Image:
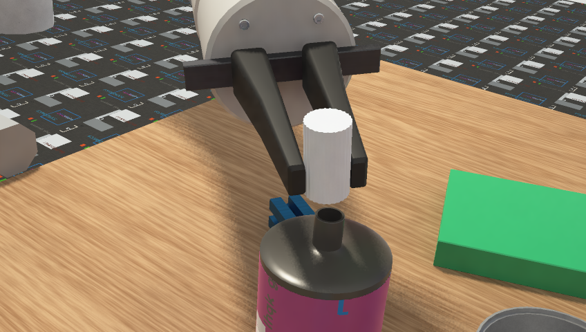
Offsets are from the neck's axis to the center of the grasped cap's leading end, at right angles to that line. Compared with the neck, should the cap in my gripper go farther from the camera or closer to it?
It should go farther from the camera.
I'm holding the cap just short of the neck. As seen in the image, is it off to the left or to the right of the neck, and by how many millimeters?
To the left, 2.1 mm
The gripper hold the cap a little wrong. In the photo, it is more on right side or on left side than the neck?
Left side
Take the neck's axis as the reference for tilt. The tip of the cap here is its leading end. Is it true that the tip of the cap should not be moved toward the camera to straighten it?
No
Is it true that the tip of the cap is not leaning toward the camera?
Yes
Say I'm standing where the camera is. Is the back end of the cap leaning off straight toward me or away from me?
Toward
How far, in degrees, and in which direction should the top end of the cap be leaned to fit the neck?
4° to the right
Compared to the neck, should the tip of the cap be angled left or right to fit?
Left.
